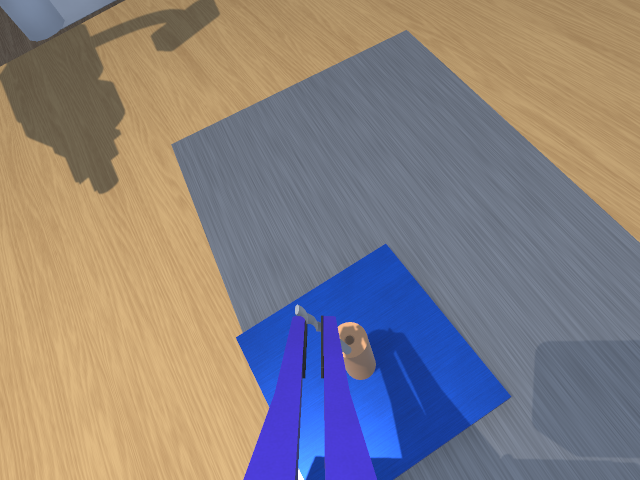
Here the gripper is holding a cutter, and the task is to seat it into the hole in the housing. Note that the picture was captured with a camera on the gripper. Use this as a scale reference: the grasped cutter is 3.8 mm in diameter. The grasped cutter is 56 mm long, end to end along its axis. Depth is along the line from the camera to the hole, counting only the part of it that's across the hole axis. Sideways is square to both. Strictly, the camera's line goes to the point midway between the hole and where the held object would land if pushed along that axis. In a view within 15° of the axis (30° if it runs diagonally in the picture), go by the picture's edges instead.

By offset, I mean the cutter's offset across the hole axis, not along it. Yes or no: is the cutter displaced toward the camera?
Yes
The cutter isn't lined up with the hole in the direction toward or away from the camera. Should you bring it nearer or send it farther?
Farther
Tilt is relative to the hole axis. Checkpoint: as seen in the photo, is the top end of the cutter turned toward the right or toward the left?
left
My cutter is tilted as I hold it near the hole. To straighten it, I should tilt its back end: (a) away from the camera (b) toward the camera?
b
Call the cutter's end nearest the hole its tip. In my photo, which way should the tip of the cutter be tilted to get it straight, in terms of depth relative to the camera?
Away from the camera
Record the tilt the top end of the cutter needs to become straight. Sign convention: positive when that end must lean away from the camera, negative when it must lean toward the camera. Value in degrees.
-5°
